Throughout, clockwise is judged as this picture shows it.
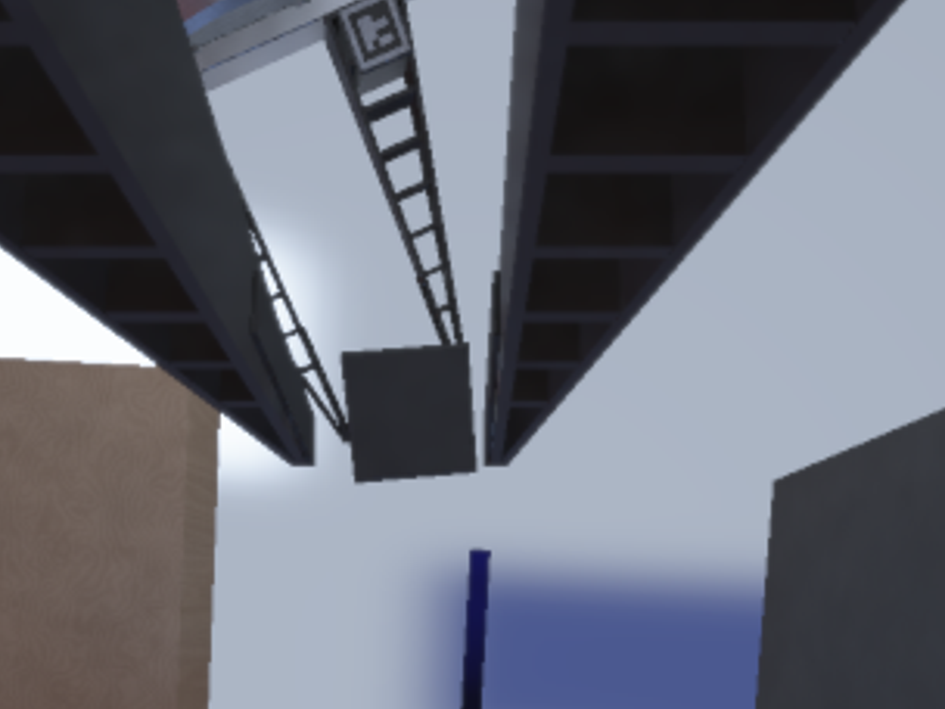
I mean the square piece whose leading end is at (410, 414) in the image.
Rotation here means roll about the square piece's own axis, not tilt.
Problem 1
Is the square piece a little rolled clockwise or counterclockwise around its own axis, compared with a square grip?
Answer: clockwise
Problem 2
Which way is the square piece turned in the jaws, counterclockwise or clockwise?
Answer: clockwise
